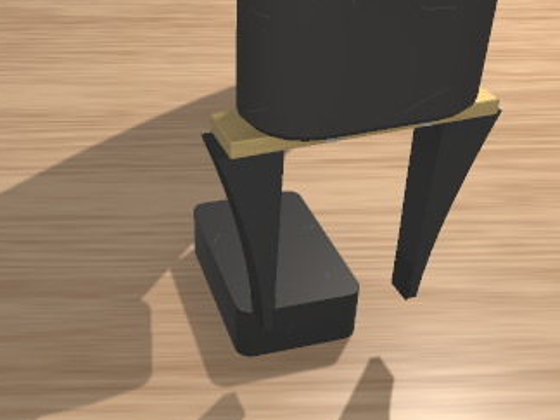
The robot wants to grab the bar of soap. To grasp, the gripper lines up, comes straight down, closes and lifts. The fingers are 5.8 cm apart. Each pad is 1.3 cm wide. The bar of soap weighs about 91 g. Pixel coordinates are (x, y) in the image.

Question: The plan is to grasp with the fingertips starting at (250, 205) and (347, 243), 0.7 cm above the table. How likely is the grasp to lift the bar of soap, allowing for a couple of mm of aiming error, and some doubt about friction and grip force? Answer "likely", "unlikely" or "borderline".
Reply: unlikely
